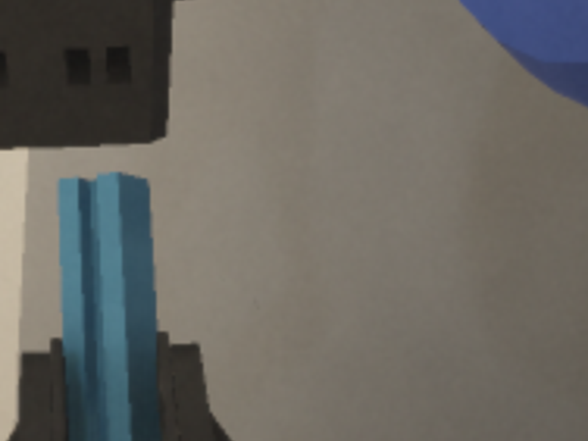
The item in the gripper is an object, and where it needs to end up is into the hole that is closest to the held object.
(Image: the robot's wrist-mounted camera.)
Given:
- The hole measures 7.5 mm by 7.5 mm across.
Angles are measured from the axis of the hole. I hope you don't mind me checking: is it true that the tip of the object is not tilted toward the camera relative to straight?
No
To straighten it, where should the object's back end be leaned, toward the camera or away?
It should be leaned toward the camera.
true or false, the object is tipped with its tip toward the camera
true
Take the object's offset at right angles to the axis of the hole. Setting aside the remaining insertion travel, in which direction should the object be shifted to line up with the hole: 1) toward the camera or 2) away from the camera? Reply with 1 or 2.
1
